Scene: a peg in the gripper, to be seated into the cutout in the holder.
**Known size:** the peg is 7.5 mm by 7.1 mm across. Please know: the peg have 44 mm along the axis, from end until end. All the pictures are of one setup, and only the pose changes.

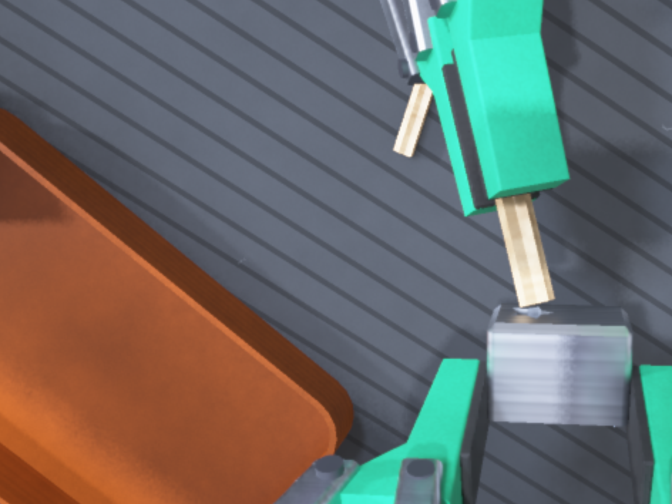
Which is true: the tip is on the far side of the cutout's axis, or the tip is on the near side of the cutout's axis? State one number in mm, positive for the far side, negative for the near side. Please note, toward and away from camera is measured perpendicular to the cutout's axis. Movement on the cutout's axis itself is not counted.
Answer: 0.0
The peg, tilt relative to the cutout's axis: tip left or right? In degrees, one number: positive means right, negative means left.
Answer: 14
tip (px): [537, 302]

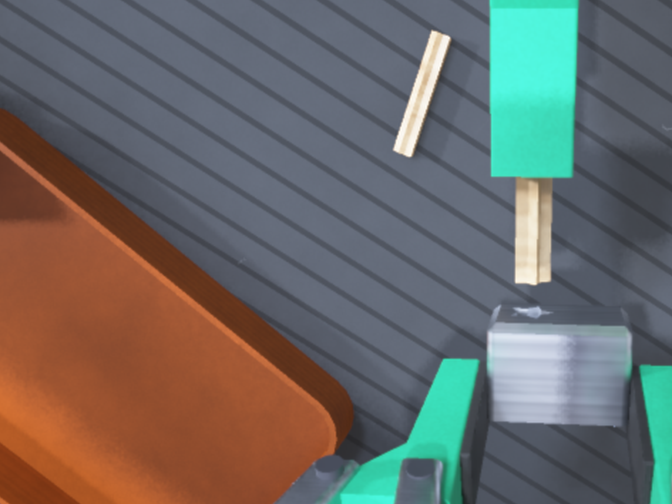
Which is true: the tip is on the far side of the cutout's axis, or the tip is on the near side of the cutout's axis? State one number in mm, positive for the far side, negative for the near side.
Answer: 0.0
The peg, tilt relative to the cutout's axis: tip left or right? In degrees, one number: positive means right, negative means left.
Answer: 0
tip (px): [531, 280]

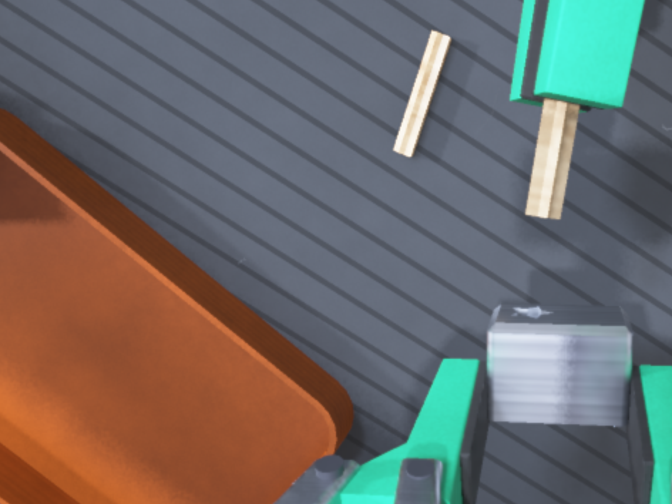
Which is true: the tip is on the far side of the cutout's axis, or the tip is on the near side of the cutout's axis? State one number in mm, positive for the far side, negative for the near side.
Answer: -0.3
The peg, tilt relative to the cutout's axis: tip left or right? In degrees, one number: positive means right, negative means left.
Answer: -9
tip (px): [540, 216]

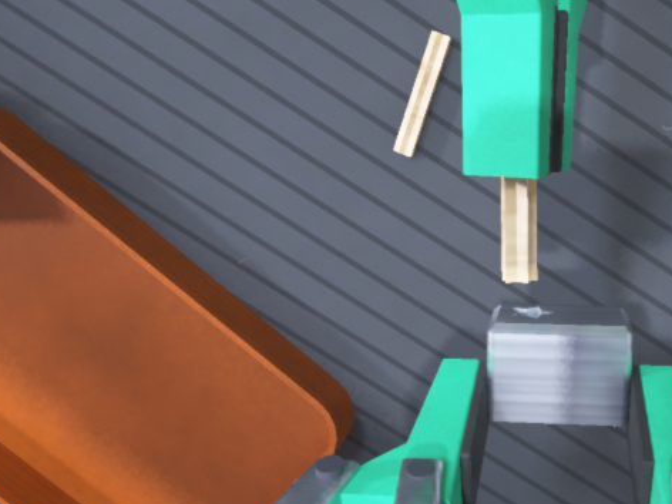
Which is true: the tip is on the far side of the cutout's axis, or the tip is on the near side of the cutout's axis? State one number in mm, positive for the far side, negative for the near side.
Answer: 1.0
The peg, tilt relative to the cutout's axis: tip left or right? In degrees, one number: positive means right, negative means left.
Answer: 1
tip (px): [518, 280]

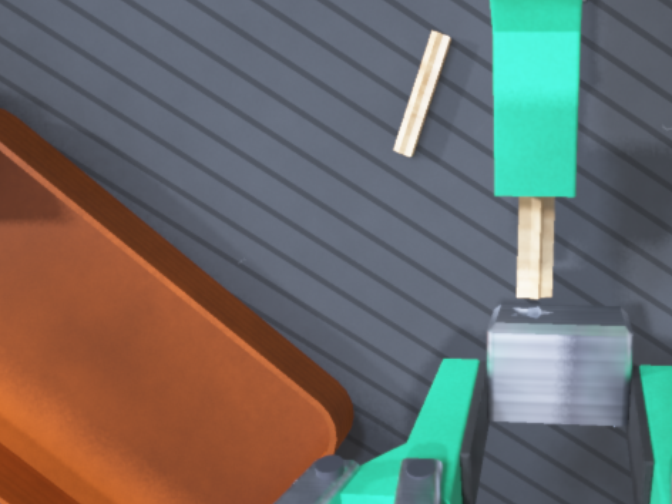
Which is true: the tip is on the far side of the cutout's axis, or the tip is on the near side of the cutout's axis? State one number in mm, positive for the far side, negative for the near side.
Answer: -1.7
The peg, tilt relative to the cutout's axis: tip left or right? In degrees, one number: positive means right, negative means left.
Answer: -1
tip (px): [532, 296]

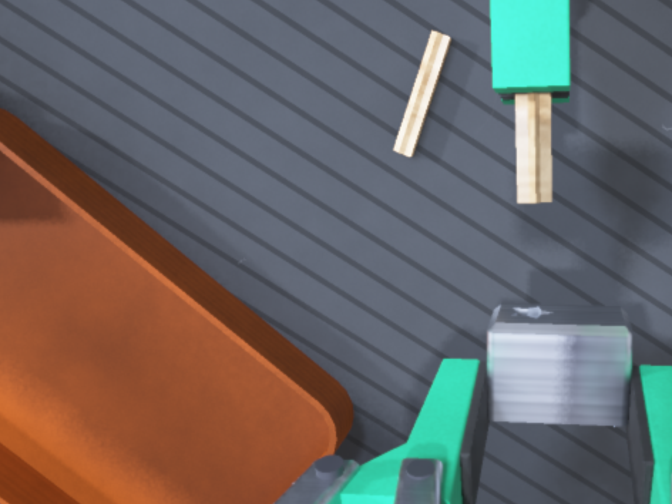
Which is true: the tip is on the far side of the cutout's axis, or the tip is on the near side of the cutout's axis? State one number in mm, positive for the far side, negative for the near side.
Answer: 10.8
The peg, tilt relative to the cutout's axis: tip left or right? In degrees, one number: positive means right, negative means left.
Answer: 2
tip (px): [534, 202]

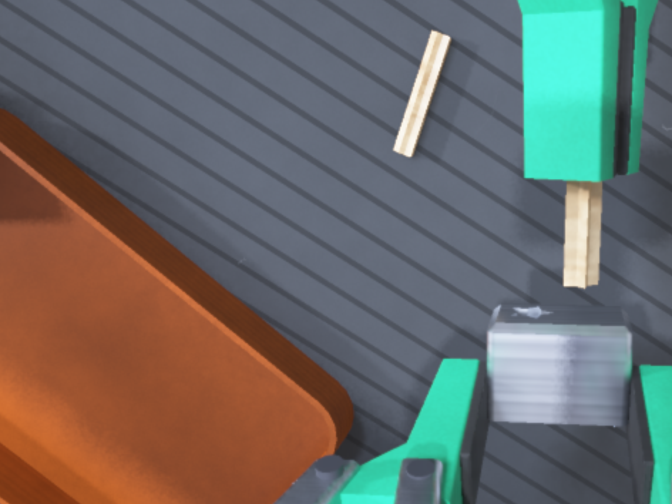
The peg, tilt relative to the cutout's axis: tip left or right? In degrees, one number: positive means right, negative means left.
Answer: 0
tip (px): [579, 283]

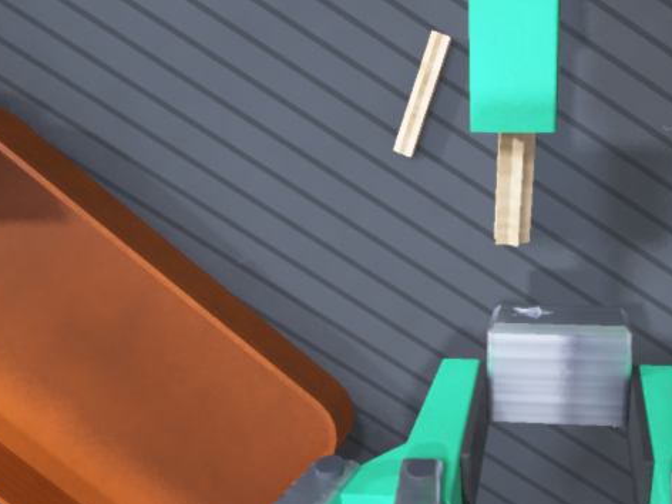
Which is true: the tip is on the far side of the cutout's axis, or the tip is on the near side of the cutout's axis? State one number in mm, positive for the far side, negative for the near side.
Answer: 0.5
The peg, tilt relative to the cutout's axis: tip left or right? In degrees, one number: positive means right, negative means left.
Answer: -2
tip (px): [510, 241]
